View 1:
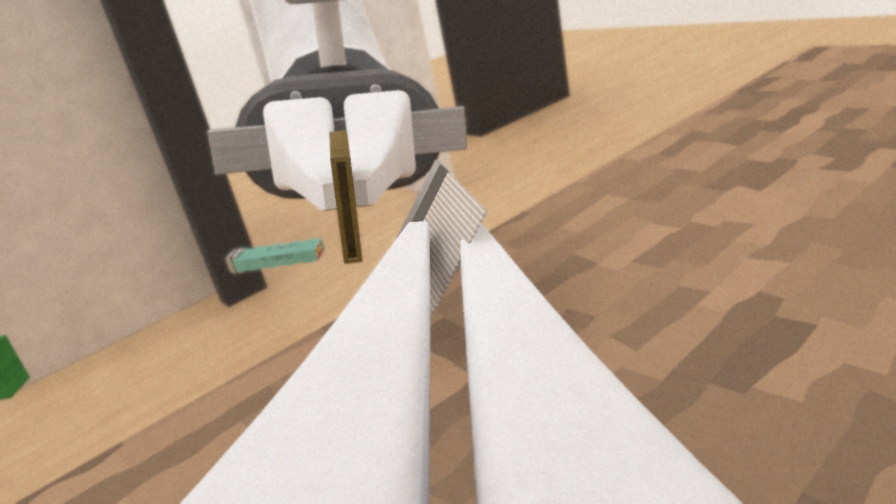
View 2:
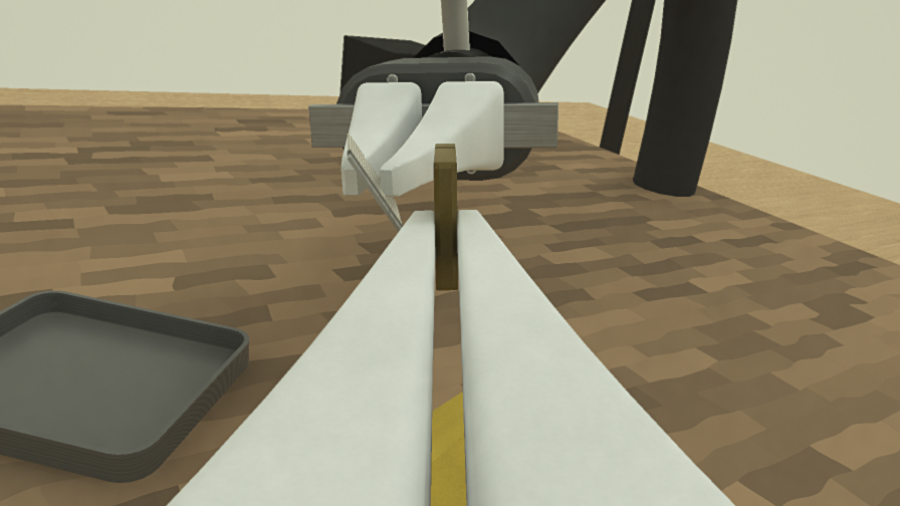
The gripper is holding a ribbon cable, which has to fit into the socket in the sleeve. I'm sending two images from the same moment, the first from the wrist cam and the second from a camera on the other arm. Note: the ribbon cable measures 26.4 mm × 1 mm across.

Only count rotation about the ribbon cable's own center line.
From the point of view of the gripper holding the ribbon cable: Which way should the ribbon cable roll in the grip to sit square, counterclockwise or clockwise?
Counterclockwise
